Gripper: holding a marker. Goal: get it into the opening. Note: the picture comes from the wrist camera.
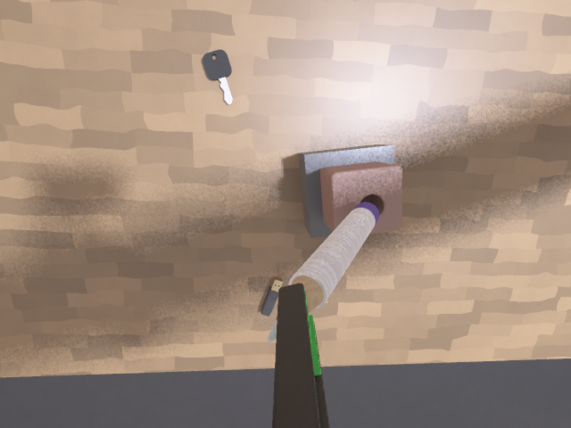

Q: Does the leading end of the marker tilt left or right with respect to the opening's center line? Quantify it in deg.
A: Right, 33°
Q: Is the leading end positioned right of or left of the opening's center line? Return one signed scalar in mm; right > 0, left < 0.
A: -7
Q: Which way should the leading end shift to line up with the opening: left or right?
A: Right
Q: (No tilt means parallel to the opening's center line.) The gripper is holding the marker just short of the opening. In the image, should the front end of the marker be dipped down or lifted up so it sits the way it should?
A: down
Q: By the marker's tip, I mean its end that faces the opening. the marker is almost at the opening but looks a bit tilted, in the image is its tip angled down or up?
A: its tip is angled up.
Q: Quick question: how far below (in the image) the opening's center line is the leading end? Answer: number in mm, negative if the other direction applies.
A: 2
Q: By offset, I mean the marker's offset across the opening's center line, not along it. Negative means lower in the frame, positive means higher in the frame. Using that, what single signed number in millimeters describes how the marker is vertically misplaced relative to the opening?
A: -2 mm
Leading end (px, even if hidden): (366, 213)
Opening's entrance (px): (371, 207)
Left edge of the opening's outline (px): (359, 207)
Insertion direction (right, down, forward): [-0.08, -0.25, 0.97]
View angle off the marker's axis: 25°
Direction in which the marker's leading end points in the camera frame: [0.48, -0.35, 0.80]
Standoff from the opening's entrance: 10 mm
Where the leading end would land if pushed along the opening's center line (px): (361, 210)
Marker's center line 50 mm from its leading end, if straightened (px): (401, 237)
